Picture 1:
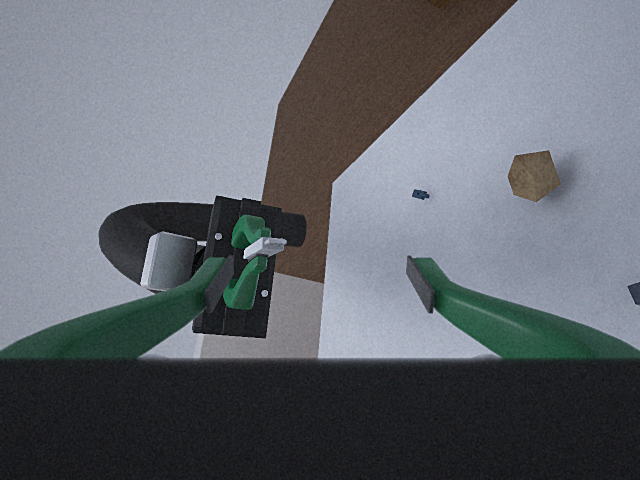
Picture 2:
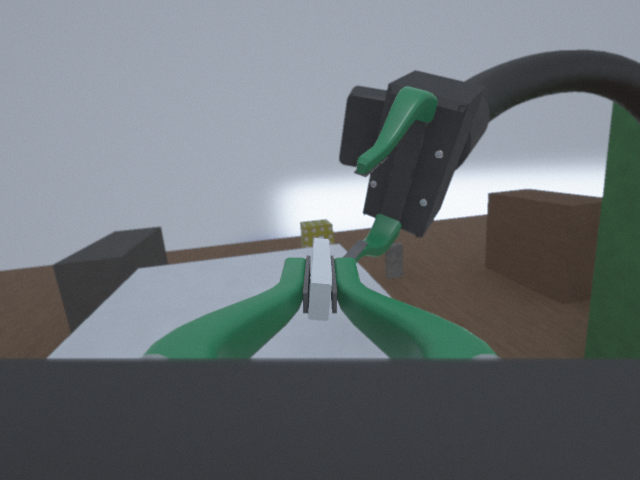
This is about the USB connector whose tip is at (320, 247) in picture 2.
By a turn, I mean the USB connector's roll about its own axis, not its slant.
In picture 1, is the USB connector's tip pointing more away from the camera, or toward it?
Toward

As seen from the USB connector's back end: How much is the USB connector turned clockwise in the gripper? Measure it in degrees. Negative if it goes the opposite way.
5.0
